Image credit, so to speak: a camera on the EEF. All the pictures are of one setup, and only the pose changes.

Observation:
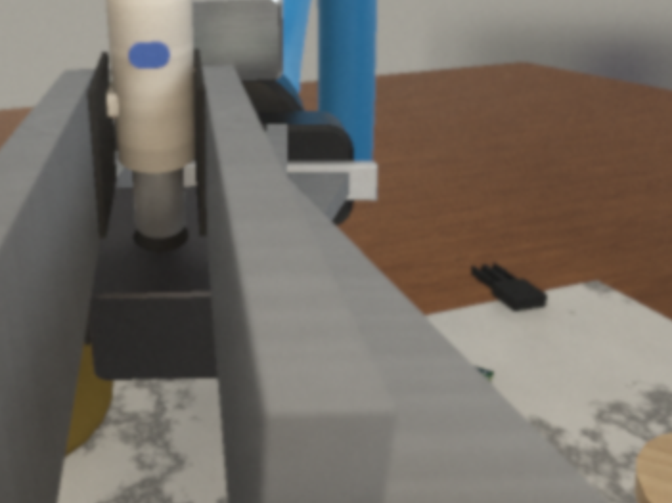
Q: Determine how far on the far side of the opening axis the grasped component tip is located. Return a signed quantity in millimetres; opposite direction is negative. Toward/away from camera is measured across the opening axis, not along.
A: 0.1
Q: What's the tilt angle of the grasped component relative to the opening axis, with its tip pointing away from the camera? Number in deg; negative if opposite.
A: 0
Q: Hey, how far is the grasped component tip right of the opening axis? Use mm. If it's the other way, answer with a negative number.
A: 0.0
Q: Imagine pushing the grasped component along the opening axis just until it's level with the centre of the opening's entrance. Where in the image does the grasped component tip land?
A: (160, 235)

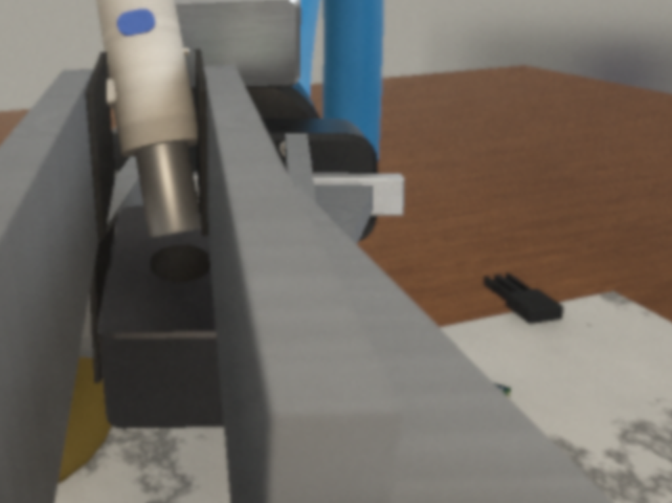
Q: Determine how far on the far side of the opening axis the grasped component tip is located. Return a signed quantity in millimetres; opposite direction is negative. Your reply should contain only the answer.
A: 1.3
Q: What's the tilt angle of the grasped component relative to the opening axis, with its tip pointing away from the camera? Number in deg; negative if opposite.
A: -33
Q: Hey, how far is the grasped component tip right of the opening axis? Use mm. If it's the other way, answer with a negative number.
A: -0.6
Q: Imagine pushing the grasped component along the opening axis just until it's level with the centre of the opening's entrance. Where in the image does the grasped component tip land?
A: (176, 257)

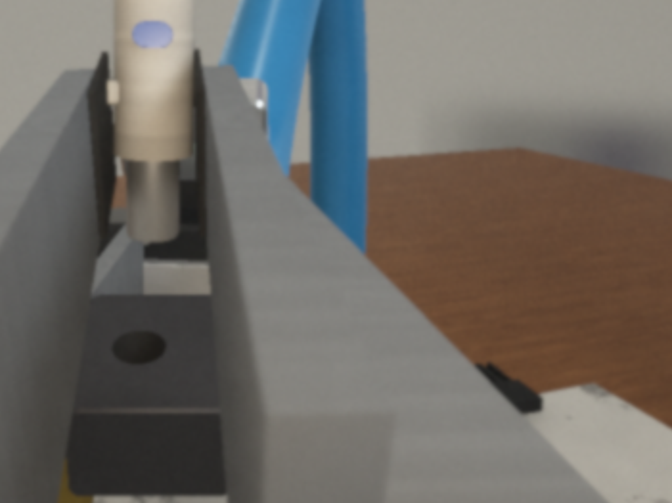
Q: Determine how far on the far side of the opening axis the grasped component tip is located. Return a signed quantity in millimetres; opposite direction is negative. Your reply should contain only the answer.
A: -4.3
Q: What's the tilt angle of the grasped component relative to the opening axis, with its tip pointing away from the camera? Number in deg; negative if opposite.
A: -8
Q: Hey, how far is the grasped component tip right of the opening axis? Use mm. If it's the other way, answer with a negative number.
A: 2.7
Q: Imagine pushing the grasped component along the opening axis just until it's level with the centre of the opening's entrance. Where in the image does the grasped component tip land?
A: (154, 361)

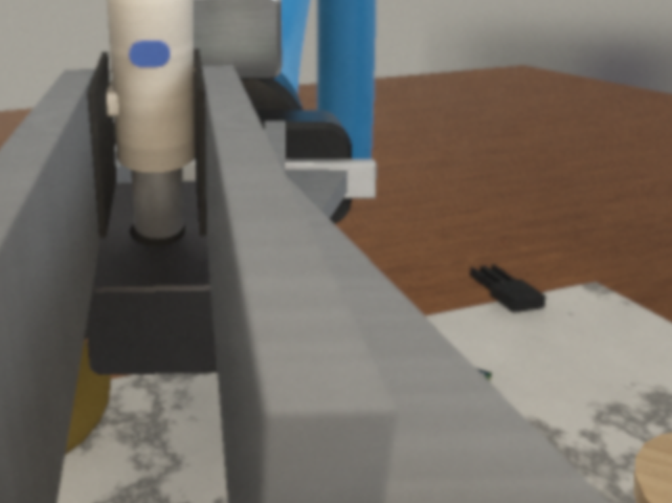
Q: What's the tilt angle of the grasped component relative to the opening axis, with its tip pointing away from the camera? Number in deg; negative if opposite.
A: -1
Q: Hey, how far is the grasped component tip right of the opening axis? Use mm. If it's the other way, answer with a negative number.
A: 0.3
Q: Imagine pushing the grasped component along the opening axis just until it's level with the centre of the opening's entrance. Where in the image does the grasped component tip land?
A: (159, 229)

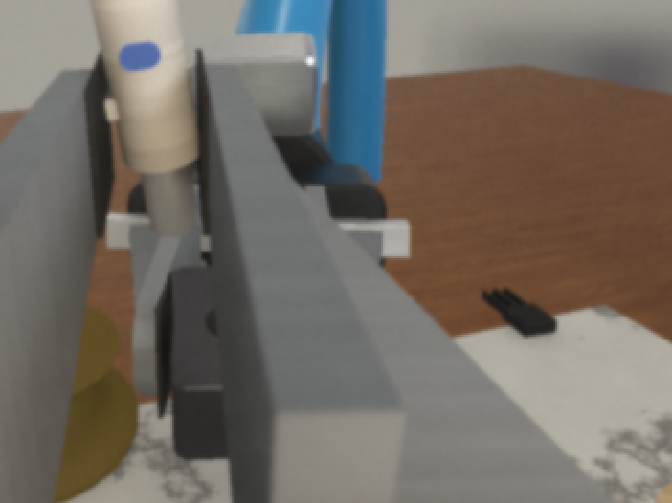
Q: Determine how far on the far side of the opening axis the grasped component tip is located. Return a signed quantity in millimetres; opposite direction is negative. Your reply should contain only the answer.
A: -2.8
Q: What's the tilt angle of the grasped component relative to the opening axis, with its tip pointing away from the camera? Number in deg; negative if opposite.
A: 0
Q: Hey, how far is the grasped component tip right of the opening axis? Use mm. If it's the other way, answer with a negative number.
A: -9.9
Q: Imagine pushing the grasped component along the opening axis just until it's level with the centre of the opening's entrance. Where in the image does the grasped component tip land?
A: (178, 331)

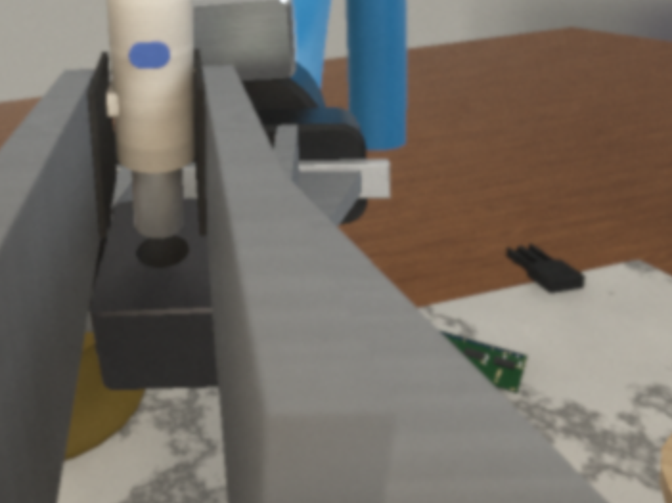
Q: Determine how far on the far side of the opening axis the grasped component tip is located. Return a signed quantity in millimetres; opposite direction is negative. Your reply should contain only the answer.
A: -2.8
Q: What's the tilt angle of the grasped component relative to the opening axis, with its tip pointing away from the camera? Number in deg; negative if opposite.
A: -1
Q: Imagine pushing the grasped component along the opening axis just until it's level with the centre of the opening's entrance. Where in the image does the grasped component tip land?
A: (163, 259)

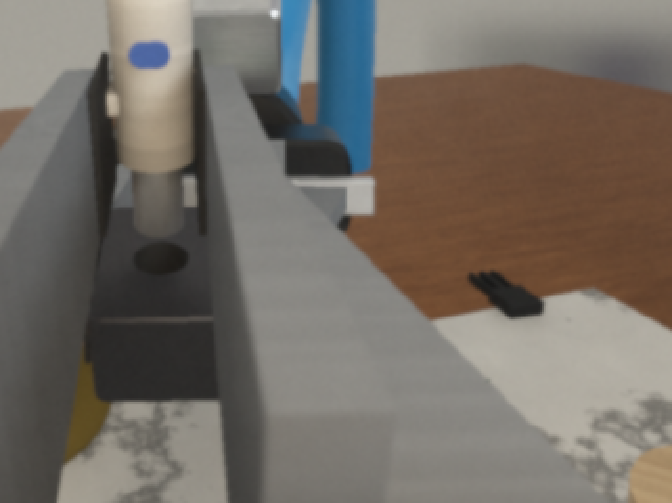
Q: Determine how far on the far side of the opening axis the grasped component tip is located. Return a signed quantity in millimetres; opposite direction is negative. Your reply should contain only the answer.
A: 0.0
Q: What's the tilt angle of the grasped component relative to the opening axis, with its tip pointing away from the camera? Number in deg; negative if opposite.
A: 0
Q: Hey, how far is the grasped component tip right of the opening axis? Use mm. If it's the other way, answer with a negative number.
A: 0.0
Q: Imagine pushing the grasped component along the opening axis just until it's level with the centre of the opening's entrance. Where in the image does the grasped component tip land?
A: (160, 257)

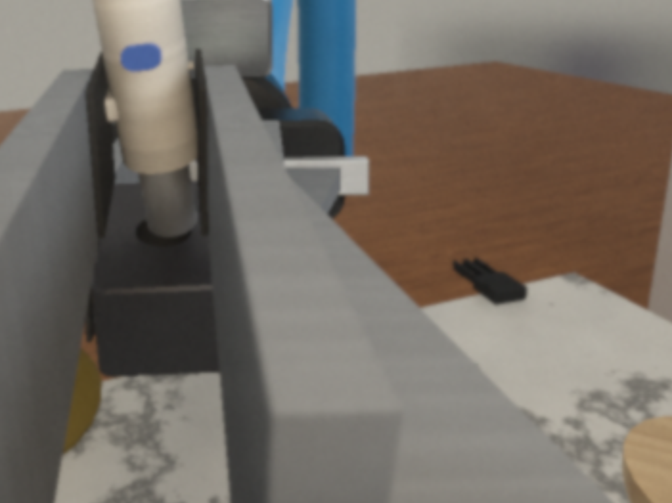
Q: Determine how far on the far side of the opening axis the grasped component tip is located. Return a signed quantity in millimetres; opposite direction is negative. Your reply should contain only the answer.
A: 0.7
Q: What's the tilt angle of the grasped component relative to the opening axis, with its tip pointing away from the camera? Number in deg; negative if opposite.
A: 1
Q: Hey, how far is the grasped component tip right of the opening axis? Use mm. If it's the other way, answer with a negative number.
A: 1.6
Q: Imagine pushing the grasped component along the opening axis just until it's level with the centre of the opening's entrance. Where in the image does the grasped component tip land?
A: (172, 227)
